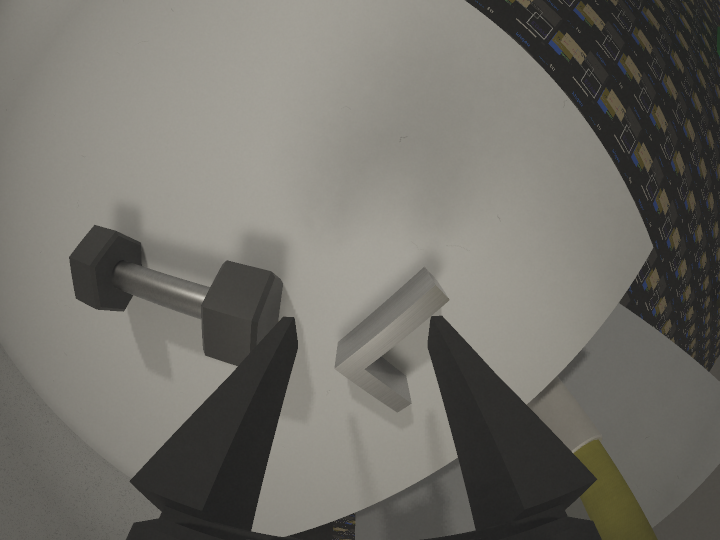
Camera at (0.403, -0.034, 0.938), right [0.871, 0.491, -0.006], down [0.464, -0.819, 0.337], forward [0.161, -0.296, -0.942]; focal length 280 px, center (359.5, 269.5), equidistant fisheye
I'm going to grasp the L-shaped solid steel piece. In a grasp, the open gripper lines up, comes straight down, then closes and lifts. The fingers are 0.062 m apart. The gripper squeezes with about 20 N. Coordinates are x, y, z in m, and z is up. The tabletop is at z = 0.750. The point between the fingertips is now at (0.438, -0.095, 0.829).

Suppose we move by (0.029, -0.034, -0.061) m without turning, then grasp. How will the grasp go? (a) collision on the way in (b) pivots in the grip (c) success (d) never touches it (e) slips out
c

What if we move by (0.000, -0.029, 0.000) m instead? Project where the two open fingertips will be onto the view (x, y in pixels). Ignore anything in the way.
(276, 370) and (396, 373)

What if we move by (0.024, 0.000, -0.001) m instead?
(342, 352) and (465, 348)

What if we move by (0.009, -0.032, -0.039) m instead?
(302, 341) and (398, 341)

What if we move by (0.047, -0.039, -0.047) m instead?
(349, 364) and (435, 361)

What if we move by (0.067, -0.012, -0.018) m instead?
(398, 376) and (493, 369)

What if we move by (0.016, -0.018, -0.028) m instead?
(318, 340) and (423, 339)

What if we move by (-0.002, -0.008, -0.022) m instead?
(295, 319) and (409, 319)
